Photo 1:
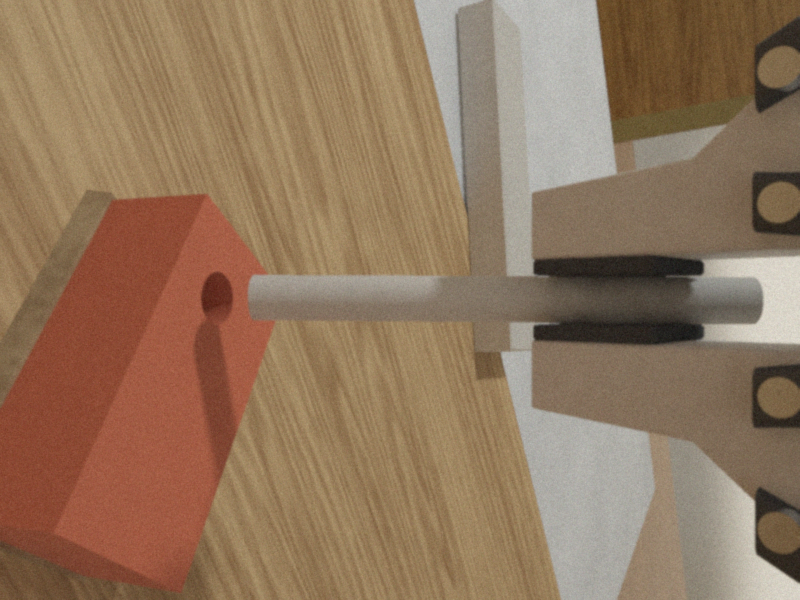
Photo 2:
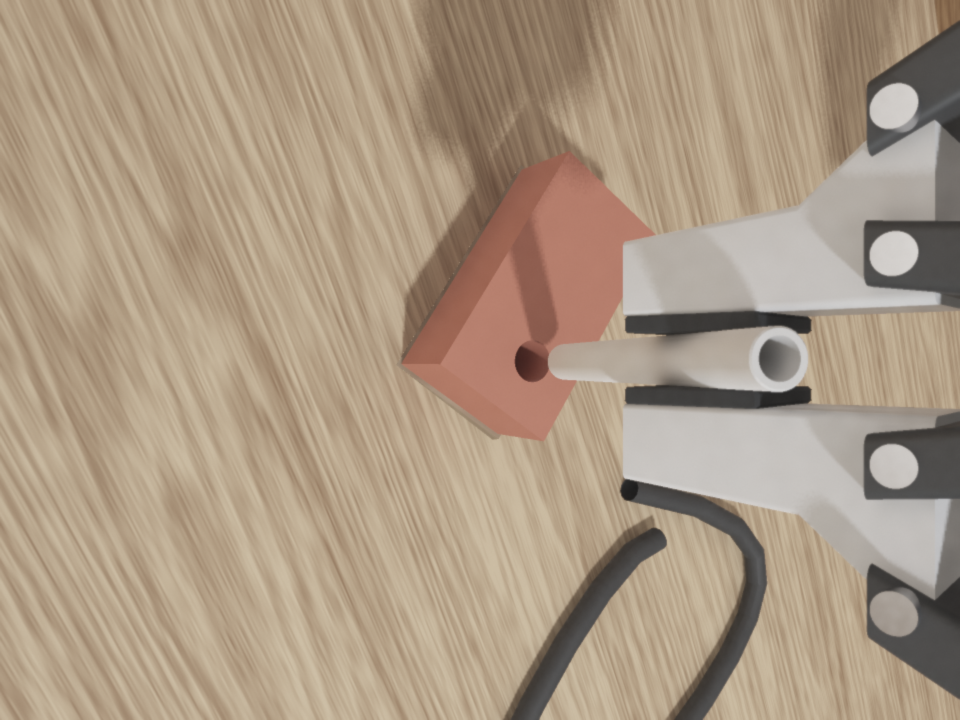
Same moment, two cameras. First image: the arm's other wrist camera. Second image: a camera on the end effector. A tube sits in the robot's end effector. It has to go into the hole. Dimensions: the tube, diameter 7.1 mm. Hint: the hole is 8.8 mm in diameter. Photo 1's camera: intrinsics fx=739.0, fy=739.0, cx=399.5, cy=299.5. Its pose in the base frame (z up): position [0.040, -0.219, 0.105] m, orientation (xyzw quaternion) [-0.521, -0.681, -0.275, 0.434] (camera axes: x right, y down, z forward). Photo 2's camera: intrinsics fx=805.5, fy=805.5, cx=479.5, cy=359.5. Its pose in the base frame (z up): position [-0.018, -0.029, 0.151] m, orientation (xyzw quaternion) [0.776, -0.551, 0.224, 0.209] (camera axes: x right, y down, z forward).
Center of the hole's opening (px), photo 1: (217, 298)
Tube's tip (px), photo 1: (254, 297)
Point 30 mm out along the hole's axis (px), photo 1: (386, 298)
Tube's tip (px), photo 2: (564, 361)
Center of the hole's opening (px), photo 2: (532, 361)
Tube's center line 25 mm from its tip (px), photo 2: (609, 361)
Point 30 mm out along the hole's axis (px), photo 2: (624, 361)
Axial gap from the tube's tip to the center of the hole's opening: 8 mm
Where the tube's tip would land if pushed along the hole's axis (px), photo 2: (541, 361)
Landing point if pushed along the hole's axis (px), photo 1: (209, 297)
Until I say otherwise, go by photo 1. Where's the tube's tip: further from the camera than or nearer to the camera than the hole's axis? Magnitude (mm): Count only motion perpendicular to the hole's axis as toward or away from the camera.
2 mm nearer
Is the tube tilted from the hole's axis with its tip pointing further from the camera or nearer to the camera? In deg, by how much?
17 deg nearer
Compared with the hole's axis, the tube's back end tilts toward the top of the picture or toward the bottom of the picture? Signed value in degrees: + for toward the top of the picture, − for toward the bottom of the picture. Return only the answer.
0
